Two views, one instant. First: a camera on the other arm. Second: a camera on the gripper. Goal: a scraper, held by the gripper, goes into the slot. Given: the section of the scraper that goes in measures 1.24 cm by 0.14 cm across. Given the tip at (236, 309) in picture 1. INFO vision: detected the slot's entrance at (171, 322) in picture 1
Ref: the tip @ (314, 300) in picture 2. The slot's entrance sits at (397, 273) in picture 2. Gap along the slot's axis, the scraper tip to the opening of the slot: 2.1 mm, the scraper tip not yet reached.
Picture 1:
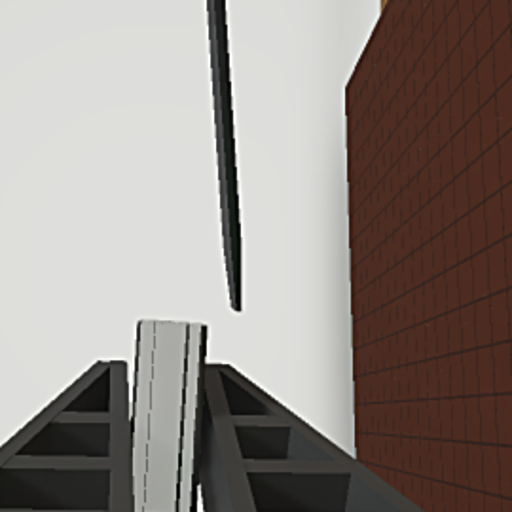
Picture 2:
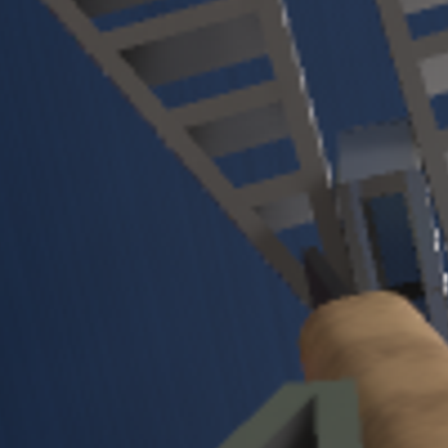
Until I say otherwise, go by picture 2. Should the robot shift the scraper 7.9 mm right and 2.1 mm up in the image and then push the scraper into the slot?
No. Tilt the scraper's rear end 6 deg left and 6 deg down in the image, pivoting on its tip. Then make that move, and guide it straight in.

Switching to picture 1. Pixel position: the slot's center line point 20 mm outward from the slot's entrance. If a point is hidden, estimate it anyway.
(181, 166)

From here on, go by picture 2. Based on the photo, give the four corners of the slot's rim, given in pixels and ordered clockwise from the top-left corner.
(360, 200), (403, 191), (435, 344), (392, 353)

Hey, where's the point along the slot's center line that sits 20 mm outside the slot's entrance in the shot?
(402, 328)

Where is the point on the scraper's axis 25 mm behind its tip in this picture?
(343, 346)

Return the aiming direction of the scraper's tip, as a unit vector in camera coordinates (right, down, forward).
[-0.13, -0.07, 0.99]

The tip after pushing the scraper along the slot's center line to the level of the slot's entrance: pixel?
(315, 294)

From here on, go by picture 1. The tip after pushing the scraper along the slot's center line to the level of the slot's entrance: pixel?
(235, 325)
